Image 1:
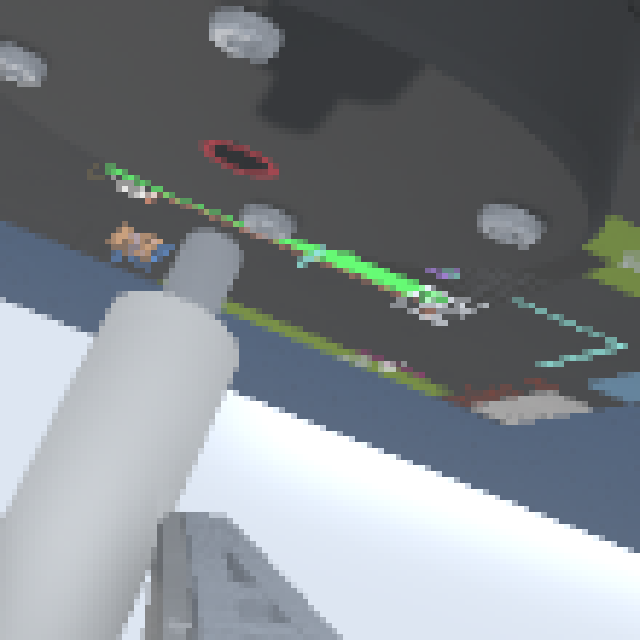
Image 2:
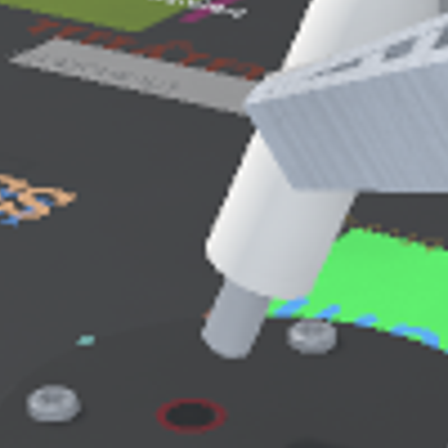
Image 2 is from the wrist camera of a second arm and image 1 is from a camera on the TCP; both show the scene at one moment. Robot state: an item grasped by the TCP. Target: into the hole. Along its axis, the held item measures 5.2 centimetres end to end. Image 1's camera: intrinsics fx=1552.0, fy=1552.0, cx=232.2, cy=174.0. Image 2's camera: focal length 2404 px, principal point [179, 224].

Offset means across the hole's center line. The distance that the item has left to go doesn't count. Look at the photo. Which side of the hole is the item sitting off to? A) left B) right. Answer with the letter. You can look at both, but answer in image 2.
B
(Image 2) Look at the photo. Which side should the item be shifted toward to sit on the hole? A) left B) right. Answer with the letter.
A
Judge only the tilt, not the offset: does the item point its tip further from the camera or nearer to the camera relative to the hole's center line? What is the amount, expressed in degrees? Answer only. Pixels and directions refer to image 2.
5 degrees further
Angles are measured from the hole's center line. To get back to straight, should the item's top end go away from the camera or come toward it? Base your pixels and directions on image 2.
Away
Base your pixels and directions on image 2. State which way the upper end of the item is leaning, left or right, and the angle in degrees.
Right, 21 degrees
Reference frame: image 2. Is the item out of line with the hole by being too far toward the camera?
Yes
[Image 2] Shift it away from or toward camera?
Away
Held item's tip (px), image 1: [217, 243]
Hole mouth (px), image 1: [239, 159]
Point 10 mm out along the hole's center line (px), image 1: [204, 253]
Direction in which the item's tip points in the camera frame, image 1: [0.34, -0.71, 0.61]
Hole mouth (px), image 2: [191, 415]
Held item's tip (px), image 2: [223, 347]
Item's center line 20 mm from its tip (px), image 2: [290, 196]
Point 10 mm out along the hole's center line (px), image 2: [190, 335]
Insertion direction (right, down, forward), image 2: [0.01, 0.91, 0.41]
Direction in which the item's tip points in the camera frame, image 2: [-0.35, 0.82, 0.46]
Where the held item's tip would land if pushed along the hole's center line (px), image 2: [223, 425]
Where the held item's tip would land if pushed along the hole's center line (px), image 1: [252, 148]
